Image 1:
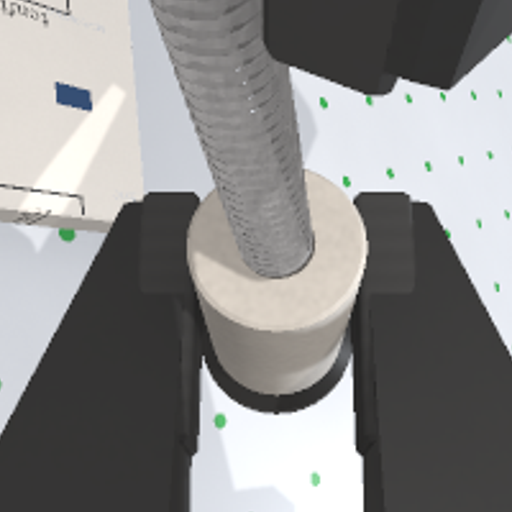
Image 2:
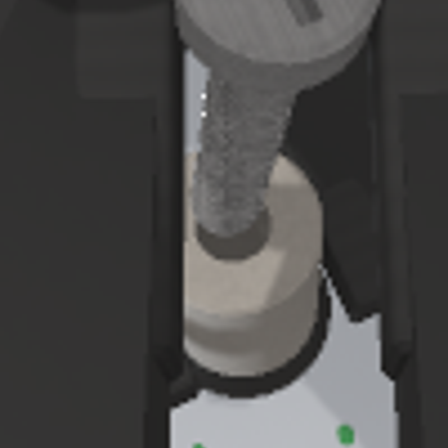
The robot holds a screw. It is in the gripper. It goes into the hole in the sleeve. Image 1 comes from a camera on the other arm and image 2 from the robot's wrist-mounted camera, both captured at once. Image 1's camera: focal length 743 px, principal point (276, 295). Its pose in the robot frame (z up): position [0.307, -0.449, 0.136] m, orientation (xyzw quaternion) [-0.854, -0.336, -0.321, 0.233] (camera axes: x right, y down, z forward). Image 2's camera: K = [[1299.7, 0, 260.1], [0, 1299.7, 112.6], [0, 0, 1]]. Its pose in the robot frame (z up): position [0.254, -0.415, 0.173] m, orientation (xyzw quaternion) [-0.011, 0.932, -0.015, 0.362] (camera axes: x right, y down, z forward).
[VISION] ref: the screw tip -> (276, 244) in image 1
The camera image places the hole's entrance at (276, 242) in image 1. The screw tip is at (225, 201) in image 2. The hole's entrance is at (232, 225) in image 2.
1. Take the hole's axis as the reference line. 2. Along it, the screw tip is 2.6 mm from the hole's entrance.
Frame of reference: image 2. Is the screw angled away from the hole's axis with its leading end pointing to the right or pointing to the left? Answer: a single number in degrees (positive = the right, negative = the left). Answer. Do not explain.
-7
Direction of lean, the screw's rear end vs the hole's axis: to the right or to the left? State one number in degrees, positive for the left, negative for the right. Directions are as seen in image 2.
-7
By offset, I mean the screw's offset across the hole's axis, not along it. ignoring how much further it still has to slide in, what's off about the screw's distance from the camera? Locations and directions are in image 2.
it's too far
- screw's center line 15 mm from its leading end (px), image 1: (249, 137)
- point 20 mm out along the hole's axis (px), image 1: (276, 105)
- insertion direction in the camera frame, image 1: [0.00, 0.33, 0.94]
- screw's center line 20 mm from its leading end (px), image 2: (247, 106)
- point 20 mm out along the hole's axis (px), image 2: (221, 137)
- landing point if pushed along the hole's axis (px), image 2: (227, 211)
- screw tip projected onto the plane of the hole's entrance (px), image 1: (276, 256)
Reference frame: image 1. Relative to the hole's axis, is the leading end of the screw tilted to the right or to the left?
right
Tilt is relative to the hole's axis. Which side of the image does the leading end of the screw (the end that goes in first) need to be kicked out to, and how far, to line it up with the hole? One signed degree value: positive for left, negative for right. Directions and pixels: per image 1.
6°
